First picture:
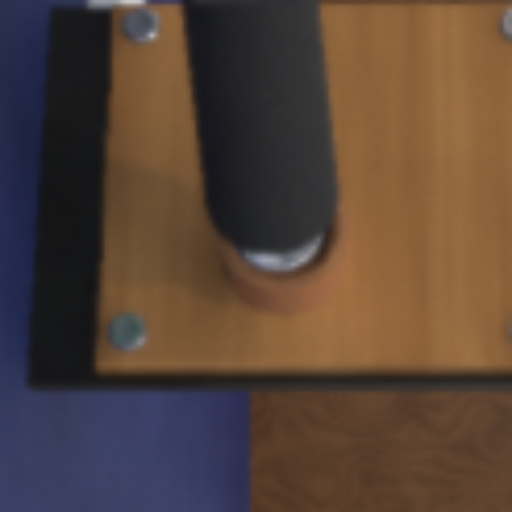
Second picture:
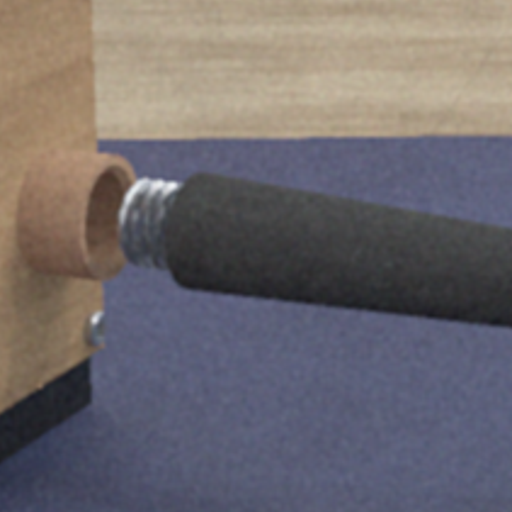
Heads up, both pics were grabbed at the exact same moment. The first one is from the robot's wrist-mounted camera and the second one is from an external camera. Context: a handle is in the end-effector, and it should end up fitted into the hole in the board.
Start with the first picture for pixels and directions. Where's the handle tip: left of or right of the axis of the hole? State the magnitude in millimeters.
Left, 1.2 mm
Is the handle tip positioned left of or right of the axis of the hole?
Left
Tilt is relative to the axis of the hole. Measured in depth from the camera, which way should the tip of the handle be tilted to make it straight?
Away from the camera
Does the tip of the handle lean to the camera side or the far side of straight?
It leans to the camera side, by 5°.
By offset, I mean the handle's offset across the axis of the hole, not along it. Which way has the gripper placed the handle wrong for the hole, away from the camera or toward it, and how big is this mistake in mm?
Toward the camera, 2.2 mm.
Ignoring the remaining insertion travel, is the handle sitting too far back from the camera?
No.
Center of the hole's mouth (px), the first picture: [282, 226]
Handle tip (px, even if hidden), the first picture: [275, 228]
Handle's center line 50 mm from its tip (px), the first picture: [256, 57]
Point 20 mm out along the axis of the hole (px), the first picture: [276, 176]
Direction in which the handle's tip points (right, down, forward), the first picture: [0.00, 0.36, 0.93]
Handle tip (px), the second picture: [139, 222]
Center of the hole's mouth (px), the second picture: [110, 218]
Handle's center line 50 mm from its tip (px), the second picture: [389, 260]
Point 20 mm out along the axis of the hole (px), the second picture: [211, 230]
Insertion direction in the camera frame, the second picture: [-0.92, -0.14, 0.37]
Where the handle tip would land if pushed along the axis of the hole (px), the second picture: [116, 219]
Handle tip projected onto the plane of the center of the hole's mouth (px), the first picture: [277, 239]
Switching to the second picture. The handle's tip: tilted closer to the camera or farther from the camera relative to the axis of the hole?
Farther
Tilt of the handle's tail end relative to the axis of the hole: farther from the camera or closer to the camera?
Closer
